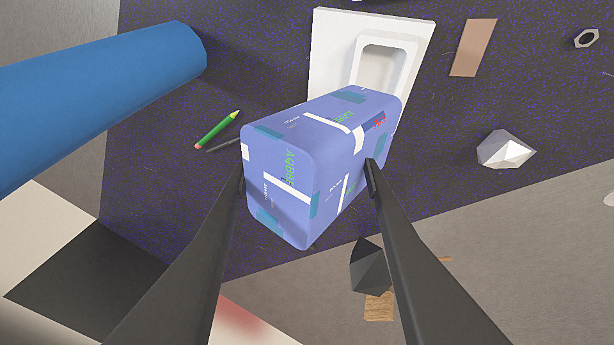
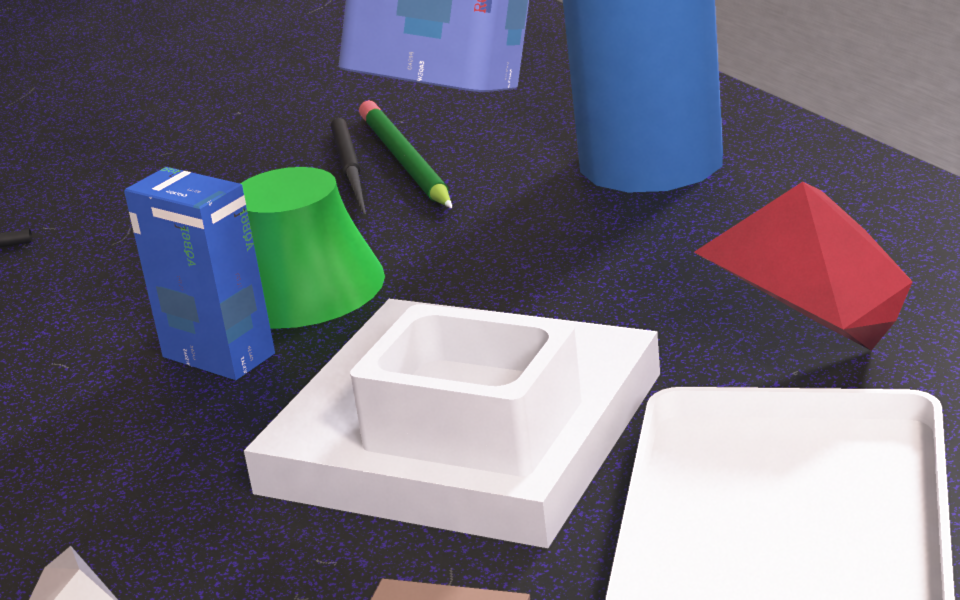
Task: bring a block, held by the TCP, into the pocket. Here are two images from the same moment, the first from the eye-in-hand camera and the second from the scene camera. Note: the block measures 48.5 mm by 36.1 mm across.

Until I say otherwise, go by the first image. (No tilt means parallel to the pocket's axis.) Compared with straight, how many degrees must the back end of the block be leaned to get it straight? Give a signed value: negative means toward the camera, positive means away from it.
+6°

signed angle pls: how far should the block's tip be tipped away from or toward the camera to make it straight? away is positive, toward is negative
-6°

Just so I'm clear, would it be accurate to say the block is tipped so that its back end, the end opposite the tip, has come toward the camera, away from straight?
Yes

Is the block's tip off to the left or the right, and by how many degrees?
The right, 20°

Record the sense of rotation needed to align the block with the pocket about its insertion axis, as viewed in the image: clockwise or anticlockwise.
clockwise
